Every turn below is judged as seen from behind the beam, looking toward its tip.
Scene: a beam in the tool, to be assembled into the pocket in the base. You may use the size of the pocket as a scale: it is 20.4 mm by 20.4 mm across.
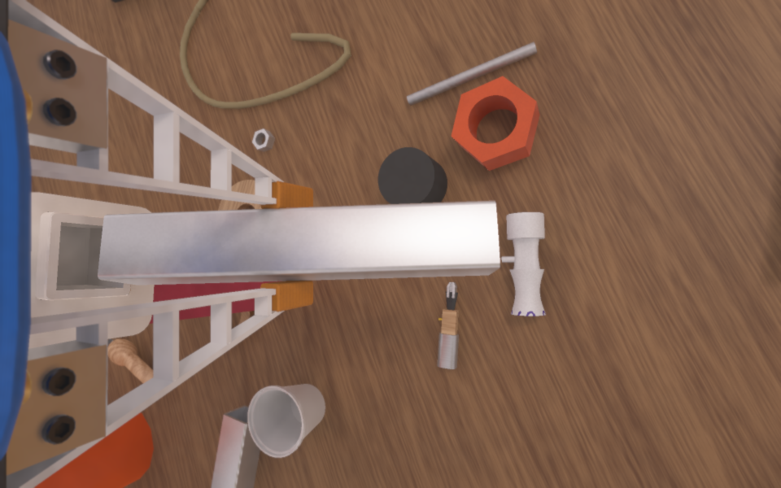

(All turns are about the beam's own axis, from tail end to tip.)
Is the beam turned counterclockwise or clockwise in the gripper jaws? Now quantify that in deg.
10° clockwise
